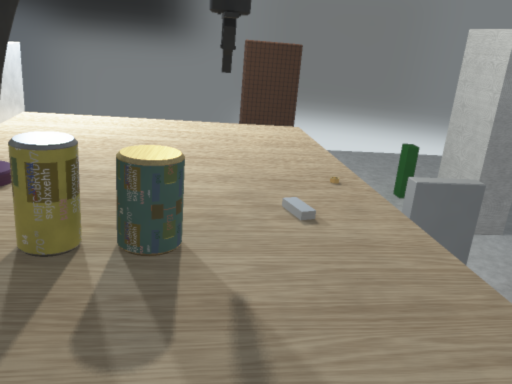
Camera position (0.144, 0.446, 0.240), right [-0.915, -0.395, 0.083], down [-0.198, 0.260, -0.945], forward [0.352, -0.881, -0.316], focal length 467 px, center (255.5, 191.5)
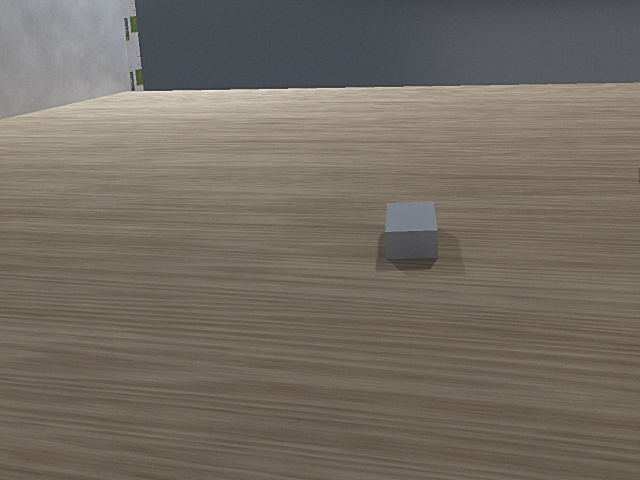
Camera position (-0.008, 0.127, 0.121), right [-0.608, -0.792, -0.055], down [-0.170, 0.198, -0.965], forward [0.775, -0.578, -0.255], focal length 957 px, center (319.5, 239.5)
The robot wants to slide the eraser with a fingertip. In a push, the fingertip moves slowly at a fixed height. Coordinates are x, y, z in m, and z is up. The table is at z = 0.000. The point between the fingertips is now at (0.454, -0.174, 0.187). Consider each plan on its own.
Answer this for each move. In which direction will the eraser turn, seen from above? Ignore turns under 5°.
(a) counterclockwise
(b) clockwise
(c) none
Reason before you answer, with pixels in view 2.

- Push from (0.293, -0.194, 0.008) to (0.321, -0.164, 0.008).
Center of mass: (411, 228)
Path: (484, 227) to (396, 230)
Looking along the push, its line passes 0.009 m left of the center of mass.
Pushing on the left turns it clockwise.
Answer: b

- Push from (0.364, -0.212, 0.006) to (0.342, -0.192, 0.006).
Center of mass: (411, 228)
Path: (410, 203) to (411, 216)
The line of the push goes through the center of mass.
That leaves almost no lever to turn it.
Answer: c

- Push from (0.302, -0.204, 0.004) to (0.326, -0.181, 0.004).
Center of mass: (411, 228)
Path: (485, 228) to (417, 229)
Looking along the push, its line passes 0.007 m right of the center of mass.
Pushing on the right turns it counterclockwise.
Answer: a

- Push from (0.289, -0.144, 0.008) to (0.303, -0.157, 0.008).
Center of mass: (411, 228)
Path: (411, 251) to (411, 239)
The line of the push goes through the center of mass.
That leaves almost no lever to turn it.
Answer: c

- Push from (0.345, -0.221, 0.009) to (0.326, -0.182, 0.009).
Center of mass: (411, 228)
Path: (447, 201) to (417, 220)
The line of the push goes through the center of mass.
That leaves almost no lever to turn it.
Answer: c

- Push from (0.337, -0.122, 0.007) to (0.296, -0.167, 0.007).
Center of mass: (411, 228)
Path: (305, 245) to (439, 241)
Looking along the push, its line passes 0.025 m right of the center of mass.
Pushing on the right turns it counterclockwise.
Answer: a

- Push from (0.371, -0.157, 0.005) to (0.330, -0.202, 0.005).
Center of mass: (411, 228)
Path: (320, 222) to (441, 218)
Looking along the push, its line passes 0.024 m left of the center of mass.
Pushing on the left turns it clockwise.
Answer: b

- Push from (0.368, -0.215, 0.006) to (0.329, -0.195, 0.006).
Center of mass: (411, 228)
Path: (409, 201) to (432, 219)
Looking along the push, its line passes 0.015 m left of the center of mass.
Pushing on the left turns it clockwise.
Answer: b
